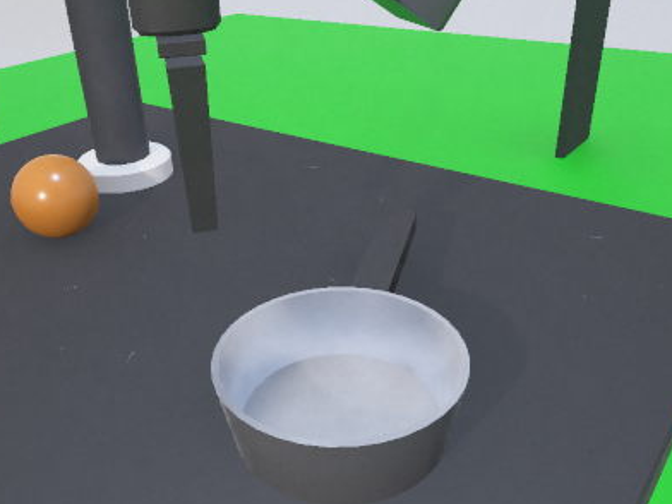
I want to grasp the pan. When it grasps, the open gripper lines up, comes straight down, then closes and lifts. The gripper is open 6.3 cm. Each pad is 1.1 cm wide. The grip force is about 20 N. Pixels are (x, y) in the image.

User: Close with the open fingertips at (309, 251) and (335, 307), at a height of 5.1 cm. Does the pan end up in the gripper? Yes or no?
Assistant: No
